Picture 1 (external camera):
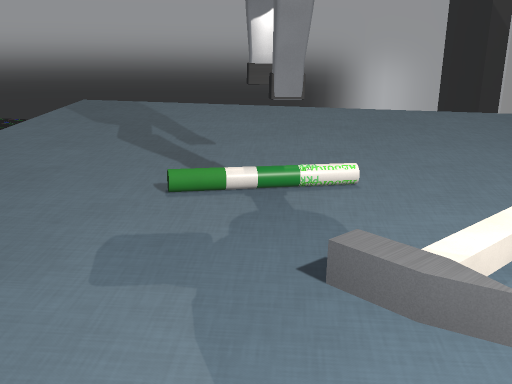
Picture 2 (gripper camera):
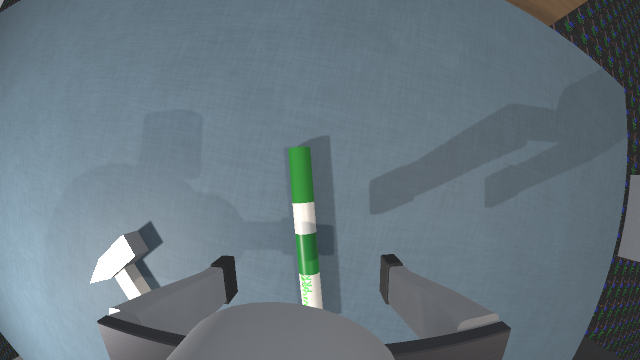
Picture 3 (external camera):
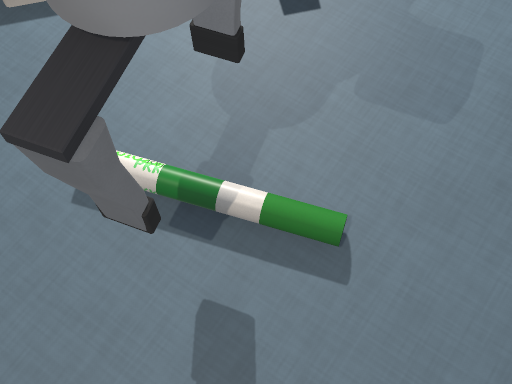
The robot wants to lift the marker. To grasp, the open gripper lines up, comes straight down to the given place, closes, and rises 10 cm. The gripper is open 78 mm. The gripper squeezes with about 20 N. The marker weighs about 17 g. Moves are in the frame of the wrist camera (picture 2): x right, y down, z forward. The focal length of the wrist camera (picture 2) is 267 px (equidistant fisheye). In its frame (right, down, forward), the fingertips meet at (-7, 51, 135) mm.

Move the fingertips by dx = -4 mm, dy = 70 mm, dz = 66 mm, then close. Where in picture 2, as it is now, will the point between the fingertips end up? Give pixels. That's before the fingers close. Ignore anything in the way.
(306, 325)

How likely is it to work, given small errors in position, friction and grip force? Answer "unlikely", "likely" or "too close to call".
likely
